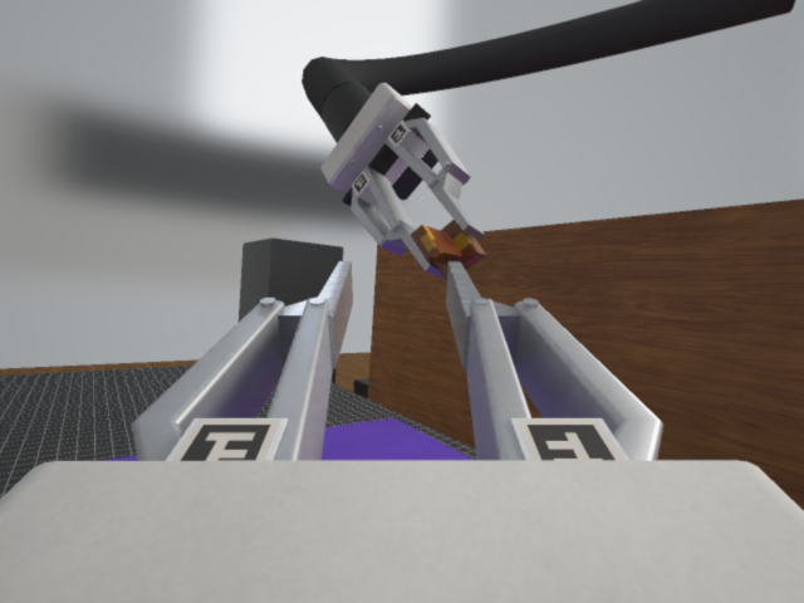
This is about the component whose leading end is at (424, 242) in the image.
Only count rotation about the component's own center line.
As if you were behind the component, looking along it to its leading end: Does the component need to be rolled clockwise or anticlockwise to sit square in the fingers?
Clockwise
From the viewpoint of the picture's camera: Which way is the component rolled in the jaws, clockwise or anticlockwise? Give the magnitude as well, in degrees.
Clockwise, 8 degrees
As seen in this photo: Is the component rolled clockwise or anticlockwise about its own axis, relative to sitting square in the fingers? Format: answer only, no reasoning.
Clockwise
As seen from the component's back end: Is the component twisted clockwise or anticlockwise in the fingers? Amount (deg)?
Anticlockwise, 8 degrees
